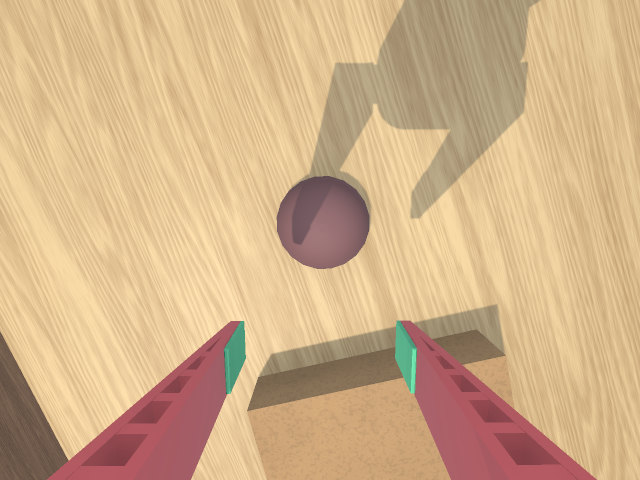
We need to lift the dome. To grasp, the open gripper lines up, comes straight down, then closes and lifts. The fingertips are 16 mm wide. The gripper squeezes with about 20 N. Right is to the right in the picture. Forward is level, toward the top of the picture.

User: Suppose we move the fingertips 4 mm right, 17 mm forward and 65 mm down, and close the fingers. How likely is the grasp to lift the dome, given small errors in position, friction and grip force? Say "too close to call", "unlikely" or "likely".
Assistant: unlikely

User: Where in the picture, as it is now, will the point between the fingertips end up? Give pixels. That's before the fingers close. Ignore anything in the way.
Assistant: (326, 263)
